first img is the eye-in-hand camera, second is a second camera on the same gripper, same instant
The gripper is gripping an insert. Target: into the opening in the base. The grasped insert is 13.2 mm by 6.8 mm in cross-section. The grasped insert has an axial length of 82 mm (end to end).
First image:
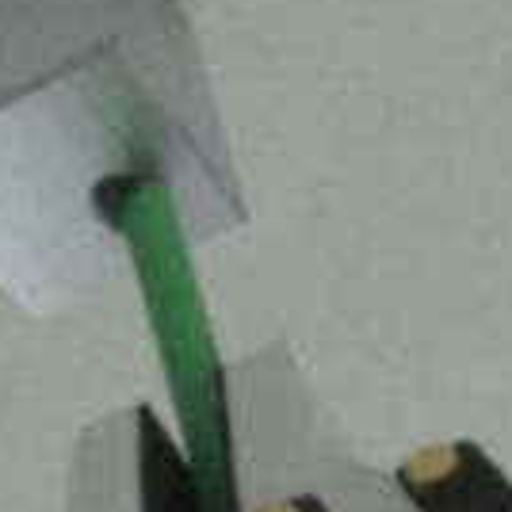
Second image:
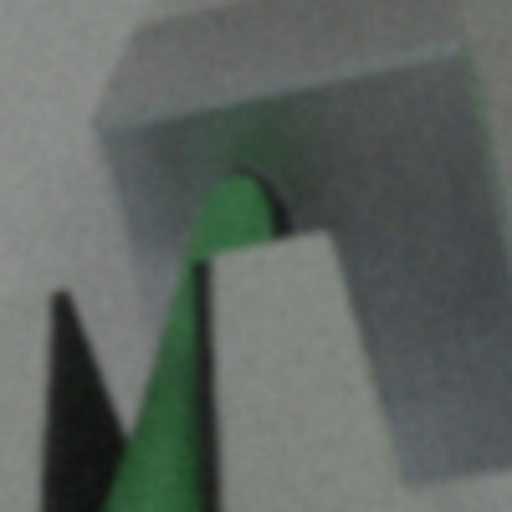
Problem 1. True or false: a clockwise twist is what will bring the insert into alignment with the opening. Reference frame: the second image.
False
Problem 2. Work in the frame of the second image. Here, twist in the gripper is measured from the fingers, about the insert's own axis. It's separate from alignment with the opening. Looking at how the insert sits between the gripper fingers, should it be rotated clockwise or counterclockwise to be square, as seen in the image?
Counterclockwise
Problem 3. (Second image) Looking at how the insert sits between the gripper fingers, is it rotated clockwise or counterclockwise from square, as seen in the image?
Clockwise
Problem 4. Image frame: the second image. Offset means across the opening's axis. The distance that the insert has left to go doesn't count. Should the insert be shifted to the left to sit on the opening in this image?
No
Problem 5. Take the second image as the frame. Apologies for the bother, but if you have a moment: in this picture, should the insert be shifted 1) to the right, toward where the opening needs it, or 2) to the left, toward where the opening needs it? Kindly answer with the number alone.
1
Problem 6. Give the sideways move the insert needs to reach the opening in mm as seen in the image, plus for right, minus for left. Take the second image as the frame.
+2 mm
